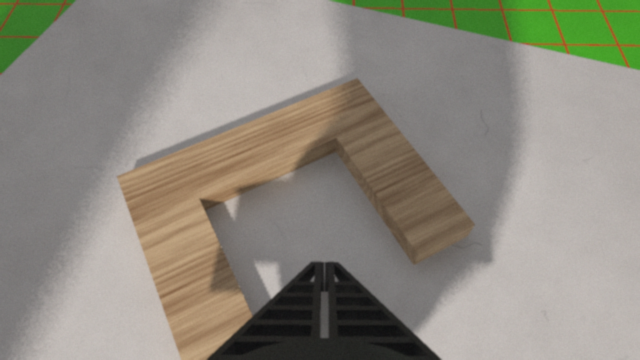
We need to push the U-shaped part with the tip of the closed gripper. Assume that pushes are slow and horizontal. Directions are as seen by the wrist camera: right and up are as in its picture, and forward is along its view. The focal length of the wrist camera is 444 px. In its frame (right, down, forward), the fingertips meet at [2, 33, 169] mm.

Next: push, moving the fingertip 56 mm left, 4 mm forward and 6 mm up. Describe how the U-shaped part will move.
It slides, and turns clockwise by about 20° (seen from above).
